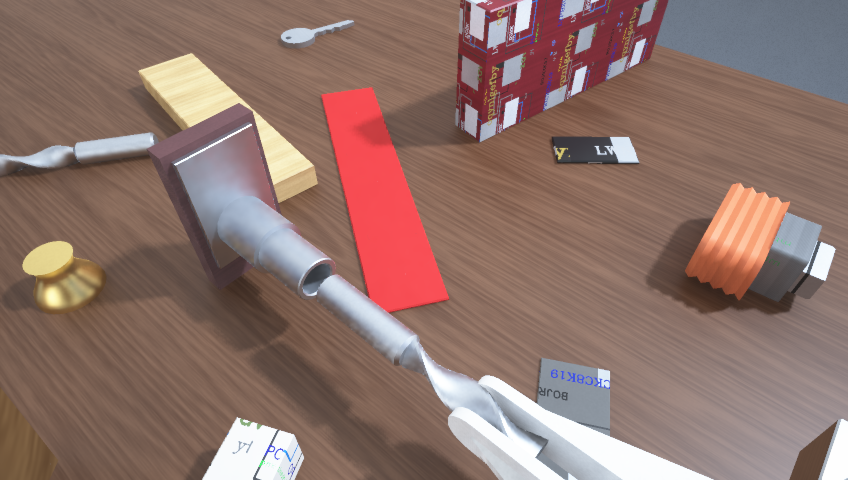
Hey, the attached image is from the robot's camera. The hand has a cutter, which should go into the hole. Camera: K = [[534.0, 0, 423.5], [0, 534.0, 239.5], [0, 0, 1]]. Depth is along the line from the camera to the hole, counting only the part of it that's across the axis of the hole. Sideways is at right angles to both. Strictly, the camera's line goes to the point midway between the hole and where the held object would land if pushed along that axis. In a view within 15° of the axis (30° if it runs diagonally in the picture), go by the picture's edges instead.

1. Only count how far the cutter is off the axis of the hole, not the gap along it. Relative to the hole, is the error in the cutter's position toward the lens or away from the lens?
Toward the lens
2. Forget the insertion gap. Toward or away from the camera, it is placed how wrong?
Too much toward the camera
